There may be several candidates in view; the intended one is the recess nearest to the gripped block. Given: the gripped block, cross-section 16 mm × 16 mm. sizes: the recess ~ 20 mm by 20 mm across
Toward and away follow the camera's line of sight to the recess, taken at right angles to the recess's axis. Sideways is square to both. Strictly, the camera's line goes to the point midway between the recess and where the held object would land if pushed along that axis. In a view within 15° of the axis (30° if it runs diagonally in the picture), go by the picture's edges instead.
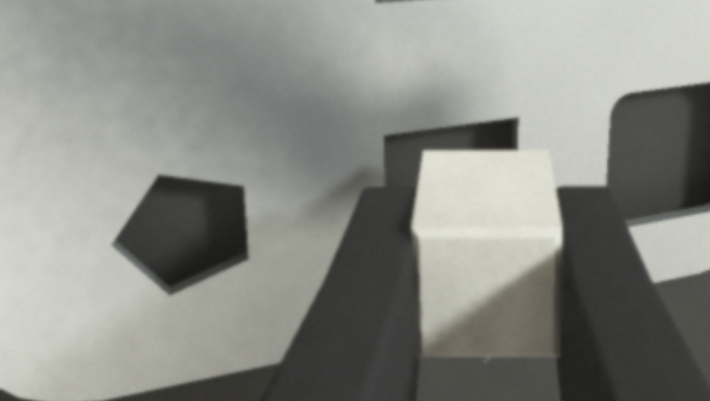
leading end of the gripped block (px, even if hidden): (486, 204)
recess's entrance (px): (452, 190)
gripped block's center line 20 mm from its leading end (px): (487, 294)
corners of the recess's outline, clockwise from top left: (383, 135), (518, 116), (515, 239), (385, 263)
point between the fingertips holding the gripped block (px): (487, 256)
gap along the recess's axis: 11.8 mm
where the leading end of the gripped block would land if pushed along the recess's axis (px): (457, 164)
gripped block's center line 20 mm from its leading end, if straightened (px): (550, 291)
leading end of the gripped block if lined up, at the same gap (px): (480, 231)

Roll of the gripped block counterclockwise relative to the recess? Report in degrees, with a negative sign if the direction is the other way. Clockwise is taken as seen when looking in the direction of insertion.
+1

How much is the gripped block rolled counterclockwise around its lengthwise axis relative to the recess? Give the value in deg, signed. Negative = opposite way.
+1

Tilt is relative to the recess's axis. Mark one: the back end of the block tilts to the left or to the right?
left

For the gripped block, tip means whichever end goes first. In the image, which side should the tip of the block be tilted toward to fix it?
Left

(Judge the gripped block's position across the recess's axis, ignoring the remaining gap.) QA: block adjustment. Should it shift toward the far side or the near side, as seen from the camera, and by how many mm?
Far side, 2.9 mm

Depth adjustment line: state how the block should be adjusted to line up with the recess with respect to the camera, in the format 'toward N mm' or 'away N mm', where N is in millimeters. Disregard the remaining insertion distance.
away 2.9 mm

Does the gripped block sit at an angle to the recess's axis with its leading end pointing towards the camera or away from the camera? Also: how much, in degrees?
away, 12°

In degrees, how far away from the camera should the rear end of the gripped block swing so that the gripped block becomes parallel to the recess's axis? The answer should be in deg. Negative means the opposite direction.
+12

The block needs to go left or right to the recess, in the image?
Left

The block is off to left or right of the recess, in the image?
Right

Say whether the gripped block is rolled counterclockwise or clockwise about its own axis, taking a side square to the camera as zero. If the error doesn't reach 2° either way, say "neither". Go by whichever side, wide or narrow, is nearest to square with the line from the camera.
neither
